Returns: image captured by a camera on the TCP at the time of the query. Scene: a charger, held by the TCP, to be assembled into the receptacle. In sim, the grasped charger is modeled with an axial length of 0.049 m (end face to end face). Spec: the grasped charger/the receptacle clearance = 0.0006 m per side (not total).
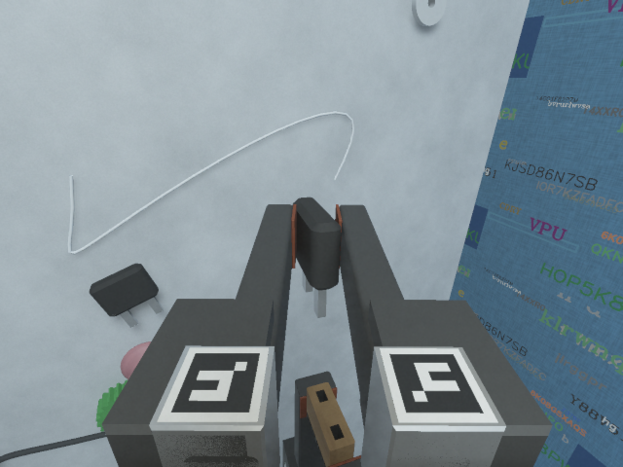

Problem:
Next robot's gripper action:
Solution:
Tilt the charger's tail end 2° toward the camera, pivoting on its tip. Turn it 3° counterclockwise, as seen from its tail end. Shift the charger 10 mm right and 16 mm toward the camera. Then push it straight in.
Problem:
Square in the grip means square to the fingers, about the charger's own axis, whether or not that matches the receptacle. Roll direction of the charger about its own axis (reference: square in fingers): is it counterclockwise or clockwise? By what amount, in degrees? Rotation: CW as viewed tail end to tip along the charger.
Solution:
16° counterclockwise
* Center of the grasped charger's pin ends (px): (313, 301)
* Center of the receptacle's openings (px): (328, 413)
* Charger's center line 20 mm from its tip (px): (313, 265)
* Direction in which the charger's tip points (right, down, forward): [-0.01, 0.92, 0.39]
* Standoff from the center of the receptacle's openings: 60 mm
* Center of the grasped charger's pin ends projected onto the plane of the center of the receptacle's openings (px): (312, 386)
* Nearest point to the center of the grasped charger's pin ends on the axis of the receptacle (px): (333, 323)
